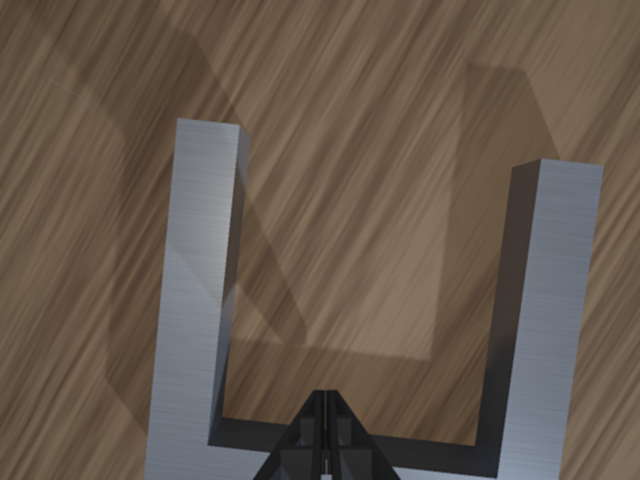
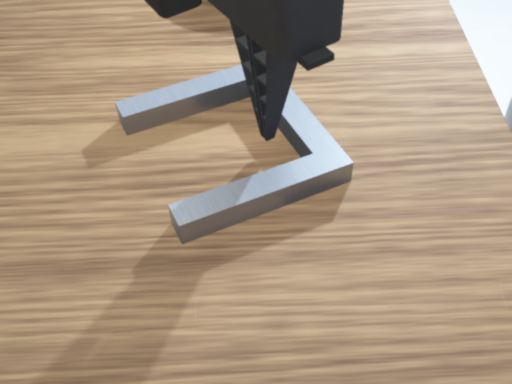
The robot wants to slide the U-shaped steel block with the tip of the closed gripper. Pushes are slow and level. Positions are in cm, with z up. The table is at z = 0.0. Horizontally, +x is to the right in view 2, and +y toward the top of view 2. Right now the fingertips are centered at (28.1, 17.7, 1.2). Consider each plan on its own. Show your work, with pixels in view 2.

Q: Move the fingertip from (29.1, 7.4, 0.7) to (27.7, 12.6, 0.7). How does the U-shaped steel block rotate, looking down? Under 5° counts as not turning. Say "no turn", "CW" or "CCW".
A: Center of mass: (246, 133)
Path: (283, 235) to (263, 184)
Looking along the push, its line passes 0.2 cm left of the center of mass.
That leaves almost no lever to turn it.
Answer: no turn

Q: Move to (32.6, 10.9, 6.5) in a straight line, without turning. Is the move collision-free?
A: Path of the gripper's tip: (267, 136) to (332, 143)
Height above the table: 1.2 cm to 6.5 cm
Nothing is in the way.
Answer: Yes

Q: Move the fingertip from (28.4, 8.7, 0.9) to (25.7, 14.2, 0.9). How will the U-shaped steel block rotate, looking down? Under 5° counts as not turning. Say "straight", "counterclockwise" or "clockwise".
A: Center of mass: (246, 133)
Path: (272, 220) to (239, 169)
Looking along the push, its line passes 2.3 cm left of the center of mass.
Pushing on the left turns it clockwise.
Answer: clockwise

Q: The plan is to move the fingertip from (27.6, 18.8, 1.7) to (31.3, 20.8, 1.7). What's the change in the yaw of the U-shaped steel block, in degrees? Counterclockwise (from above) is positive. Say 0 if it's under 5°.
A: Center of mass: (246, 133)
Path: (261, 123) to (304, 108)
The line of the push goes through the center of mass.
That leaves almost no lever to turn it.
Answer: 0

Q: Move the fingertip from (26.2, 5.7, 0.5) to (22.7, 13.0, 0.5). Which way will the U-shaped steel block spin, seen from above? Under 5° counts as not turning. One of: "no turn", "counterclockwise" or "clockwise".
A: Center of mass: (246, 133)
Path: (242, 255) to (200, 183)
Looking along the push, its line passes 5.5 cm left of the center of mass.
Pushing on the left turns it clockwise.
Answer: clockwise

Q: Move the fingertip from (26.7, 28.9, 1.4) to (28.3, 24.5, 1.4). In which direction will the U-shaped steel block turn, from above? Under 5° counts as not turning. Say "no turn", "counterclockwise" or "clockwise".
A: Center of mass: (246, 133)
Path: (251, 56) to (268, 84)
Looking along the push, its line passes 3.9 cm left of the center of mass.
Pushing on the left turns it clockwise.
Answer: clockwise
